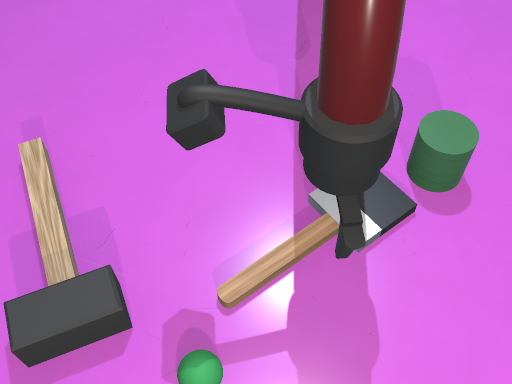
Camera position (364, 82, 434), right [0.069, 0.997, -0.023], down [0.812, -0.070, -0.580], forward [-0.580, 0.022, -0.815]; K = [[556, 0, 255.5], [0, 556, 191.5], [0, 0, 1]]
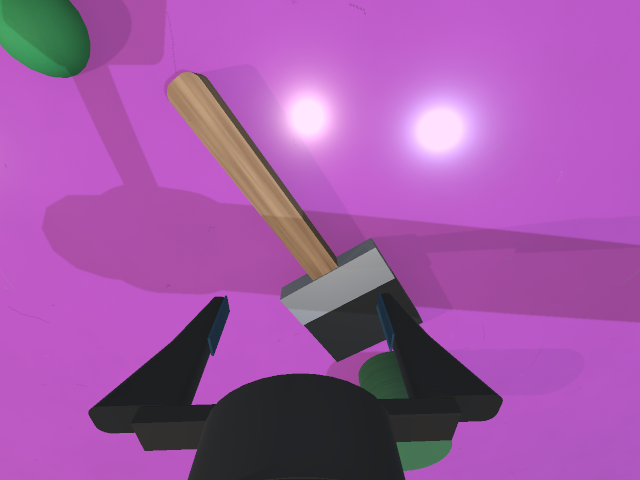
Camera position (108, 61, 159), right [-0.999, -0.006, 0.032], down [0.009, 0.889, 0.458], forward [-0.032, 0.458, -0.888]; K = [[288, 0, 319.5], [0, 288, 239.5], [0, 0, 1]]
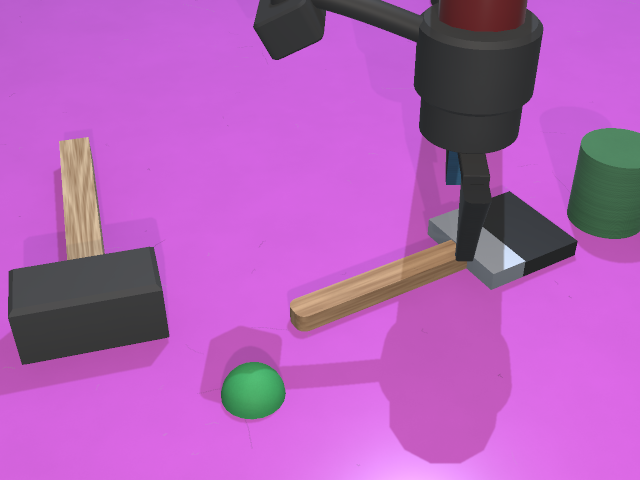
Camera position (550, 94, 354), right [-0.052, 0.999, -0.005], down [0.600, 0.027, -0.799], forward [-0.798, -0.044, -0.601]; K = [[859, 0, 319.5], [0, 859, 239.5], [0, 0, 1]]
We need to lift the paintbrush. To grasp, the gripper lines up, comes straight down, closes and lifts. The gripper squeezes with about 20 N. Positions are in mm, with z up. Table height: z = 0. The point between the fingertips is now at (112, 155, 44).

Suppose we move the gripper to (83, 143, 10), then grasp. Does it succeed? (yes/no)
no

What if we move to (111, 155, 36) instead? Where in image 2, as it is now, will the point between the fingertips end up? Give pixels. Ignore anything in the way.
(305, 292)

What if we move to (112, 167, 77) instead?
(302, 373)

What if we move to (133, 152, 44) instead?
(261, 296)

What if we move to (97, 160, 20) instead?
(330, 281)

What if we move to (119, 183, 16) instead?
(293, 306)

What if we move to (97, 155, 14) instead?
(329, 269)

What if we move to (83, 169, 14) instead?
(351, 286)

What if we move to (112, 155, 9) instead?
(304, 265)
